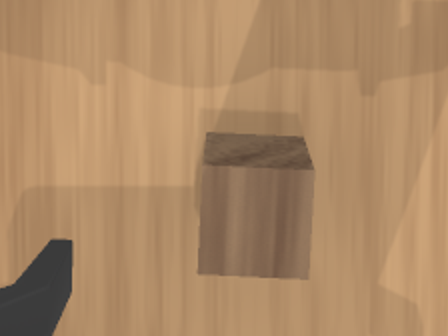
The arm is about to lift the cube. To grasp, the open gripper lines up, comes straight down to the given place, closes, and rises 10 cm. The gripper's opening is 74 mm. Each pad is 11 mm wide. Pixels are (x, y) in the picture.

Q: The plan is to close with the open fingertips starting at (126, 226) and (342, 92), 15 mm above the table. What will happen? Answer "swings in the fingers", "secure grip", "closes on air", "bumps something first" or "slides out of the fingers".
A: slides out of the fingers
